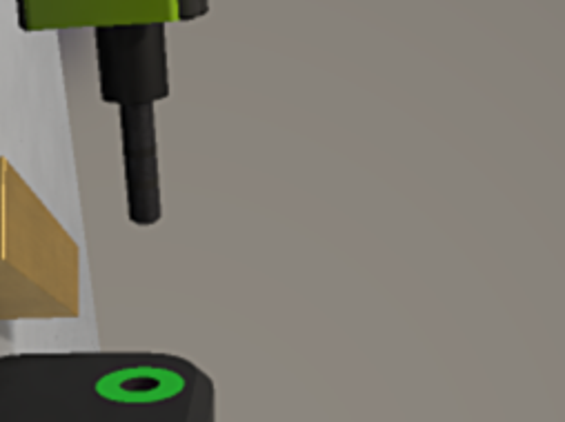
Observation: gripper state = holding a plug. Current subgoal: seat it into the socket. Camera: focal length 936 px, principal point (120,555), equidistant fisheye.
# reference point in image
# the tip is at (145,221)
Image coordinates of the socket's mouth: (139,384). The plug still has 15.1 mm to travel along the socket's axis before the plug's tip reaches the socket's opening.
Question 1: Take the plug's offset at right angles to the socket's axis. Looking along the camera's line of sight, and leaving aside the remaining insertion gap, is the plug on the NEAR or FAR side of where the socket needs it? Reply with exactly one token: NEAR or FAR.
FAR
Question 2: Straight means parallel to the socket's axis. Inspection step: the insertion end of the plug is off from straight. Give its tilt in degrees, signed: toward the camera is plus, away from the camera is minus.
-8.3°
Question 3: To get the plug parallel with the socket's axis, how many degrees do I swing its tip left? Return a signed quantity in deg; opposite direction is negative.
1.3
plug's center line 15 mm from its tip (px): (134,86)
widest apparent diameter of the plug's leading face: 23 px
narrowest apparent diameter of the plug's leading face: 8 px
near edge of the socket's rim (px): (140,392)
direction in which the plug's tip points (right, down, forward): [0.08, 0.75, 0.66]
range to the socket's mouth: 9.7 cm
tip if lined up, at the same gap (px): (131,243)
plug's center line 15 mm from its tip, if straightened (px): (137,83)
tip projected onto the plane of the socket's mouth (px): (152,351)
